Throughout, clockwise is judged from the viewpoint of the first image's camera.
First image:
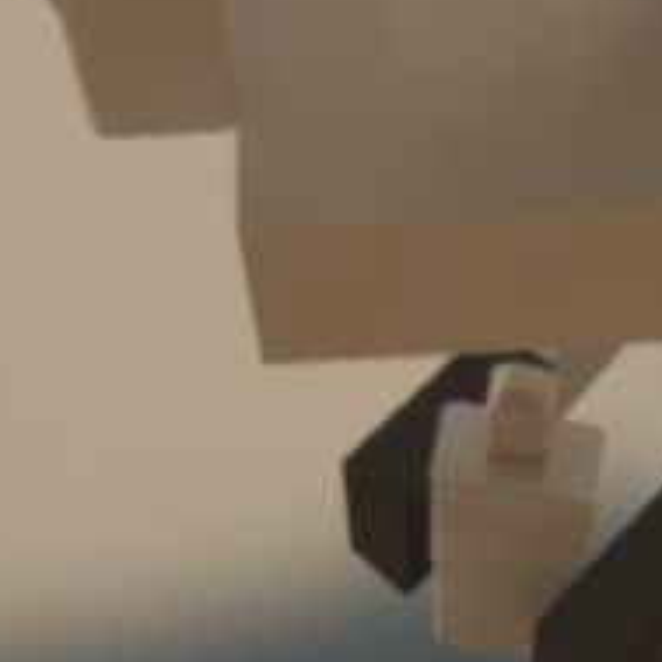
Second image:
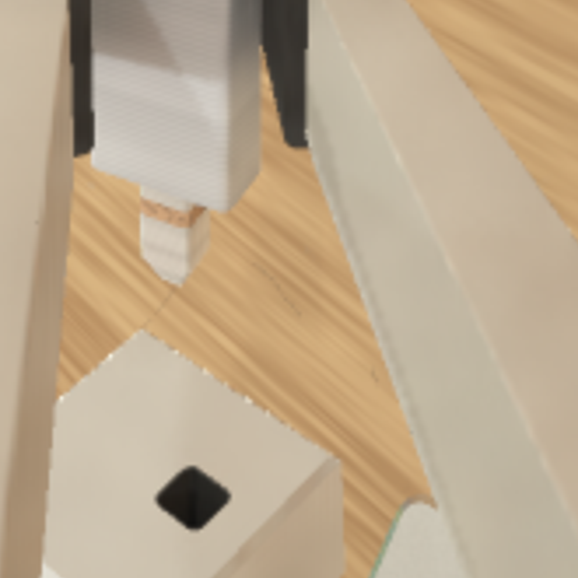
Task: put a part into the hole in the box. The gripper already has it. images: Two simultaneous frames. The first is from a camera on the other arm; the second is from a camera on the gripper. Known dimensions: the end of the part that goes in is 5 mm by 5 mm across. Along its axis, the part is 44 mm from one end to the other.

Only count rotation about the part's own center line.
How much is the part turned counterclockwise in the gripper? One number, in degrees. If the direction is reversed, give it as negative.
32

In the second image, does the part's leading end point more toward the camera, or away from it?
away

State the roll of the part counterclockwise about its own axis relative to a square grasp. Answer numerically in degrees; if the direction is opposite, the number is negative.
32
